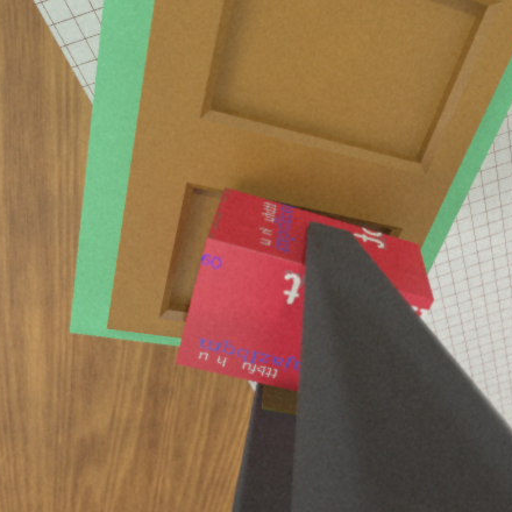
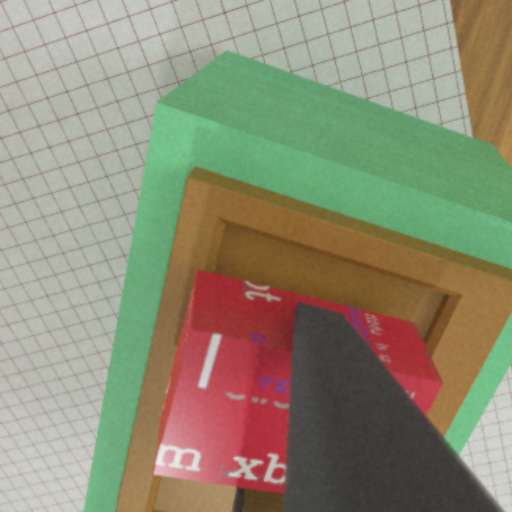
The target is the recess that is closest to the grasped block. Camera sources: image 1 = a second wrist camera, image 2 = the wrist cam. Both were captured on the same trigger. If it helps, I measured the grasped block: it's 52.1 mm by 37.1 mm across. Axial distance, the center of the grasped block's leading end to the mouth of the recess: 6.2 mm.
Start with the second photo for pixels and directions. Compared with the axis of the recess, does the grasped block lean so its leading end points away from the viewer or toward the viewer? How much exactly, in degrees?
Toward, 1°
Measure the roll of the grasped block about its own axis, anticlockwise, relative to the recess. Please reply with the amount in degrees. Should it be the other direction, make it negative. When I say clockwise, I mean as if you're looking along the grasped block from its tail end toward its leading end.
-1
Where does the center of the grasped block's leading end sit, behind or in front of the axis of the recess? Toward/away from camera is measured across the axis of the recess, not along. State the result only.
Behind
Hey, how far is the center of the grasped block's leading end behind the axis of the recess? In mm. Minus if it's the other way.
4.5
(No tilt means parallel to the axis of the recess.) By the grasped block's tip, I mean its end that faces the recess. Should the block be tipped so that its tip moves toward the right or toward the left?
Its tip should move toward the right.
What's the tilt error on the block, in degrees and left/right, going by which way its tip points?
8° left
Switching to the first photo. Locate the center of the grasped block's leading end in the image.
[303, 273]
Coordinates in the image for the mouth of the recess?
[279, 274]
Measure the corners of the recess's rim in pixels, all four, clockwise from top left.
[193, 190], [393, 233], [347, 339], [167, 314]
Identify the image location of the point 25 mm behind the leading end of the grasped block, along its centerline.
[300, 333]
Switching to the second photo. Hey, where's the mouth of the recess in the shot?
[314, 336]
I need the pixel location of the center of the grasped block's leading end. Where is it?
[287, 362]
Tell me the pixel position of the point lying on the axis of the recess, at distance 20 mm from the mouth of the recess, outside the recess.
[311, 381]
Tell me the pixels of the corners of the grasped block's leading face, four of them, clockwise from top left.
[197, 268], [414, 322], [360, 438], [163, 402]
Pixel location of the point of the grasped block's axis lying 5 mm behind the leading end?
[289, 374]
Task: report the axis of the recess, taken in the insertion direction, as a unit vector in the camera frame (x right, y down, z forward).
[0.01, -0.52, 0.86]
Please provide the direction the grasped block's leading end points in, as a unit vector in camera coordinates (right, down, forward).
[-0.13, -0.54, 0.83]
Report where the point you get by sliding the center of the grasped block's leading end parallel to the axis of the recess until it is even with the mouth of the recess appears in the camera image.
[289, 349]
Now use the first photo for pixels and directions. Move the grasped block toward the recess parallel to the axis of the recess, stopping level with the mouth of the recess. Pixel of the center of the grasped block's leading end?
[301, 260]
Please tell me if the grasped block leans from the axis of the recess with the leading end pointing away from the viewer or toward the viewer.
Away
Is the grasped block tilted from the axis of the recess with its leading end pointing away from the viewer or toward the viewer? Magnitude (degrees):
Away, 3°
